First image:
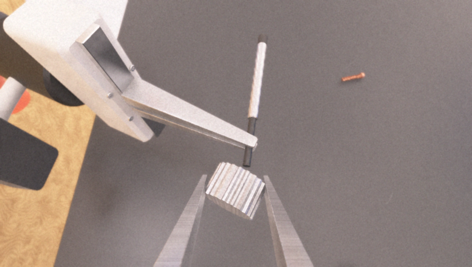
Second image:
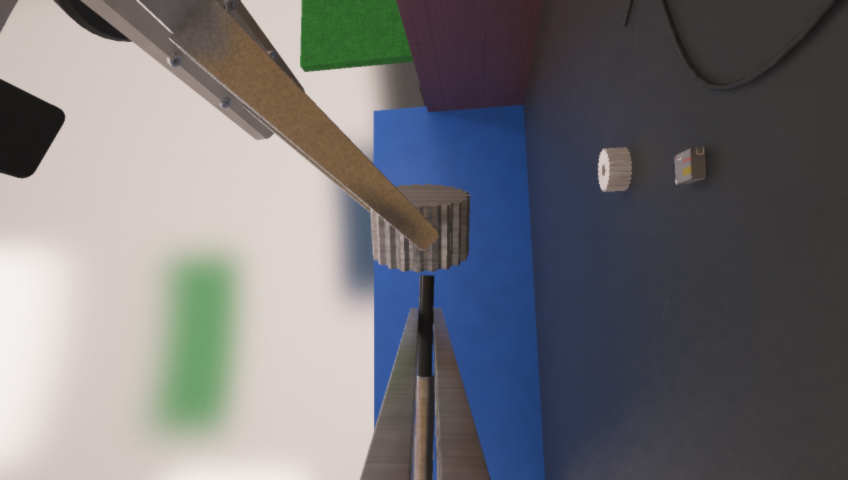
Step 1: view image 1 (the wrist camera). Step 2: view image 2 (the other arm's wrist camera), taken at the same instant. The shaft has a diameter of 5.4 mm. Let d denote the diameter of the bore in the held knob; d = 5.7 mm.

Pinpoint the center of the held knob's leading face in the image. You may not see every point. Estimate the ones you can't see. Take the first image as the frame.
[242, 176]
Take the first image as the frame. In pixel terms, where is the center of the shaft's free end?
[246, 166]
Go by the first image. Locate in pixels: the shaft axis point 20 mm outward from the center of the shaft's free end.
[242, 195]
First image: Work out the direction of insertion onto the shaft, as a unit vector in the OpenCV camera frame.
[0.14, -0.90, 0.40]
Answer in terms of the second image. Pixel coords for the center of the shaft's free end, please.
[427, 275]
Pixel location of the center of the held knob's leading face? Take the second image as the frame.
[420, 253]
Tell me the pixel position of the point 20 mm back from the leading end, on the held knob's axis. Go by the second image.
[420, 200]
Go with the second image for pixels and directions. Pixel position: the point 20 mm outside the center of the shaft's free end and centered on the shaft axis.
[428, 221]
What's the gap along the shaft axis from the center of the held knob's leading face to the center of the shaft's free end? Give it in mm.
8.0 mm
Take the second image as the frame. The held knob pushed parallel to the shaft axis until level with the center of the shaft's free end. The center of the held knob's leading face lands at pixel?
[420, 275]
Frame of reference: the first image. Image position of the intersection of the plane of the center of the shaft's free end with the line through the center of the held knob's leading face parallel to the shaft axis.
[244, 164]
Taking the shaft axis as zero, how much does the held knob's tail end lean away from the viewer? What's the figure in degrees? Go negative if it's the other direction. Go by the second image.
-19
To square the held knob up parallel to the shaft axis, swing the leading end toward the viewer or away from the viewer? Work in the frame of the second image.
Toward
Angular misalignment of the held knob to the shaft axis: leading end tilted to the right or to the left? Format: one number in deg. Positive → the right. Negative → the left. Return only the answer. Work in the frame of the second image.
2
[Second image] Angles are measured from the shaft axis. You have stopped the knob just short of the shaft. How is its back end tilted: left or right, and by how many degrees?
Left, 2°
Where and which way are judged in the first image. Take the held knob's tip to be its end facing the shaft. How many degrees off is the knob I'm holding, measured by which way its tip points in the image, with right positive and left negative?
19°
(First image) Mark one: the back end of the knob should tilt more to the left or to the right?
right
